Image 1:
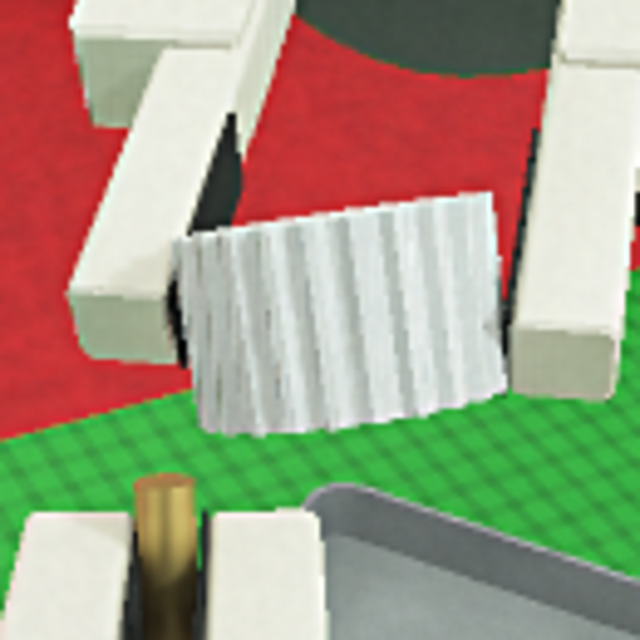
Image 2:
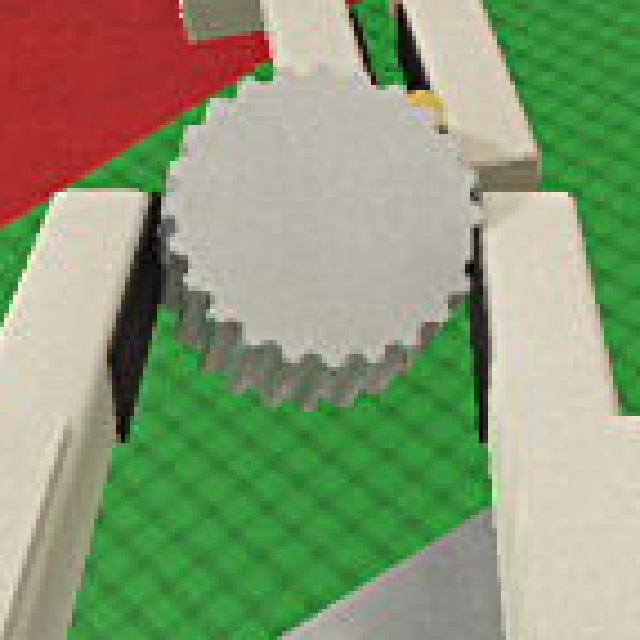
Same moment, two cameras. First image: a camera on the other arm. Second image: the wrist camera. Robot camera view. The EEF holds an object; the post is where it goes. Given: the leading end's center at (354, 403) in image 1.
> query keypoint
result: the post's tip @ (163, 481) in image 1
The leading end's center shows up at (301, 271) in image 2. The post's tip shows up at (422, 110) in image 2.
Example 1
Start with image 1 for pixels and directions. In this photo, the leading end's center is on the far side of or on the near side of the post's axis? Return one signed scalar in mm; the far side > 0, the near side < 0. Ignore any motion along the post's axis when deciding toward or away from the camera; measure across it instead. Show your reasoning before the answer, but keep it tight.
Image 1: leading end at (354, 403), post at (163, 481)
Image 2: leading end at (301, 271), post at (422, 110)
Let g be the gap along the axis, d the offset away from image 1's camera, and s the offset to the right in image 1
s ≈ 19.3 mm
In image 1 it looks 7.2 mm out along the axis: 0.96 g + 0.26 d - 0.02 s = 7.2
In image 2 it looks -20.5 mm out along the axis: 0.5 g - 0.8 d - 0.33 s = -20.5
Solving: g = 2.7 mm, d = 19.3 mm
Final answer: 19.3
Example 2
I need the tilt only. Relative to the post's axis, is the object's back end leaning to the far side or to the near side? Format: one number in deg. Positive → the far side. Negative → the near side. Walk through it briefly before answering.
If it were straight, the object would be seen about 77° from end-on
It's seen about 82° from end-on
Its back end leans 82 - 77 = 5° to the far side, so its leading end points to the near side
Final answer: 5
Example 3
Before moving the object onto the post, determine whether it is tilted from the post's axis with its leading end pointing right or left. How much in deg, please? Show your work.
Leading end at (354, 403)
10 mm back along its center line: (342, 308)
If it were straight, that would be at (353, 308)
The difference has a component of 10.7 px left
At about 9.64 px/mm, that's 10.7 / 9.64 = 1.1 mm
Its back end leans asin(1.1 / 10) = 6° that way, so its leading end points right
Final answer: right, 6 degrees
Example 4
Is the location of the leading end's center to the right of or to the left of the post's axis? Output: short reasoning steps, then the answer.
Leading end at (354, 403), post at (163, 481)
Gap along the axis ≈ 2.5 mm
Pushed straight on, it lands at (355, 426)
Its miss has a component of 192.4 px right
Scale that way ≈ 9.99 px/mm
Offset = 192.4 / 9.99 = 19.3 mm
Final answer: right
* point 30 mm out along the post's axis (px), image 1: (145, 153)
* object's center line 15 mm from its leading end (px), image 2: (321, 225)
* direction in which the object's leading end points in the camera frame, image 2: [-0.20, 0.31, 0.93]
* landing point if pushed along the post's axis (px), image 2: (300, 280)
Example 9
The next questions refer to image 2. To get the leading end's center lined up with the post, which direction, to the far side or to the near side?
far side
